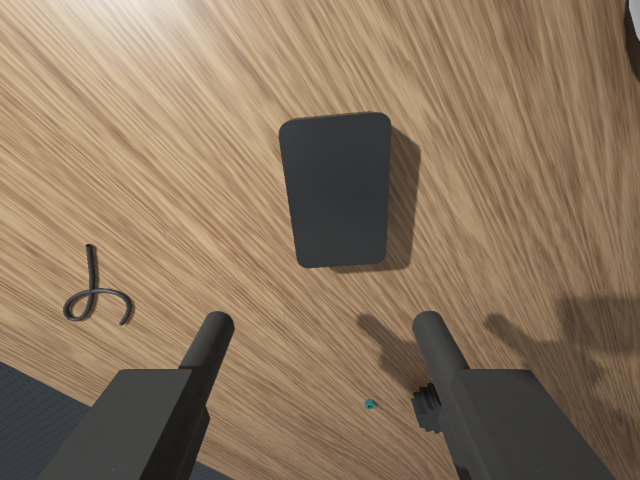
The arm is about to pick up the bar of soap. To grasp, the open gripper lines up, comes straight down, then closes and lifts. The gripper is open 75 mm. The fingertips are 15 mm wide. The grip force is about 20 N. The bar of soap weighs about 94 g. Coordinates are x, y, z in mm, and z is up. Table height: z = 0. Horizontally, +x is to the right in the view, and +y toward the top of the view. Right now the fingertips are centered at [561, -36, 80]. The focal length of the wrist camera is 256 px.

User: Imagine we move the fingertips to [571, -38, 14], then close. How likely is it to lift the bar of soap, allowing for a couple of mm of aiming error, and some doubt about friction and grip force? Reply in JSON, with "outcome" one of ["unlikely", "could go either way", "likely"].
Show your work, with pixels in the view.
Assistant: Open fingertips: [280, 248] and [394, 247]
Their height above the table: 14 mm
Way in: clear.
The fingers overlap it by 11 mm from their tips.
Width at the pads: 54 mm
Once gripped, the pads press on it about 5° from head-on.
Weight: about 94 g
Center of mass: [337, 194], 37 mm horizontally from the middle of where it's gripped
The pads can hold that.
Answer: {"outcome": "likely"}
